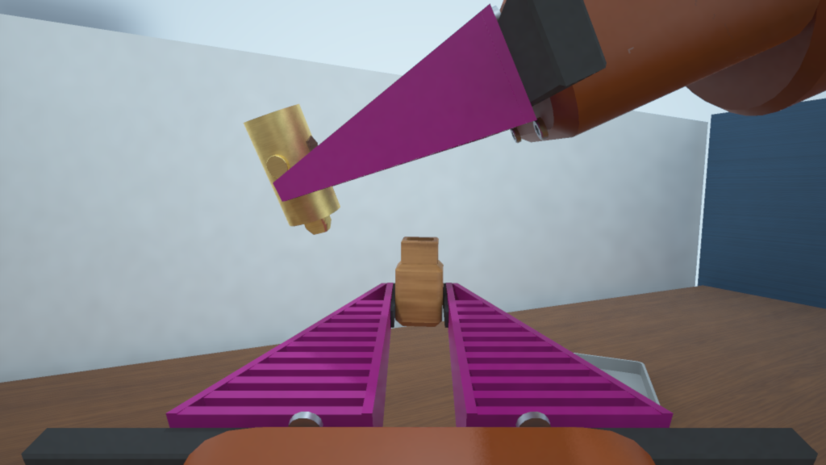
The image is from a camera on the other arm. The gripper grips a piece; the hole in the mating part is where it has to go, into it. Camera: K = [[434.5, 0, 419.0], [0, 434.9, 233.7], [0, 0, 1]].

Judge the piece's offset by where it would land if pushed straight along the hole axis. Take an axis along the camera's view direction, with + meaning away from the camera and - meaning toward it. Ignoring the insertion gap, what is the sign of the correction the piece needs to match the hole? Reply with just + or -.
-
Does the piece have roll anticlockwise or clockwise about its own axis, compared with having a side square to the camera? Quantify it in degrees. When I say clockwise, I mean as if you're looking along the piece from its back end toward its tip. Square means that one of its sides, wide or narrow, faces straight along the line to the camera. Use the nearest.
32° clockwise
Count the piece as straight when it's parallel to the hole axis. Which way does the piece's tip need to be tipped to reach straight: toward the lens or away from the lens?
Toward the lens, by 8°.
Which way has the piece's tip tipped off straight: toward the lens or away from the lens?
Away from the lens, by 8°.
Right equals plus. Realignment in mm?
27.3 mm
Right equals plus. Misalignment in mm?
-27.3 mm
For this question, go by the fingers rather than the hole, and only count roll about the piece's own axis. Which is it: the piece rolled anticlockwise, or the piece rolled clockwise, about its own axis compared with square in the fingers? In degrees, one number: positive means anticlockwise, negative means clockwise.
-13
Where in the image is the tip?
(321, 231)
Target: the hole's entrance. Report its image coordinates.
(420, 239)
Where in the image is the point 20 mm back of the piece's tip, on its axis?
(293, 164)
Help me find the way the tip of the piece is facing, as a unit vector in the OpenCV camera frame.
[0.31, 0.90, 0.32]
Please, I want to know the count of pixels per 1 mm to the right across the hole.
3.6
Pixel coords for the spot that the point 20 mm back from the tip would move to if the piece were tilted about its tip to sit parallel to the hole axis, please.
(319, 160)
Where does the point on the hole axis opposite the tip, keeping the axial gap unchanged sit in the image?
(420, 235)
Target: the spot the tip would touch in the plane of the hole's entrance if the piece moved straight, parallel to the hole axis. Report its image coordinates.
(321, 235)
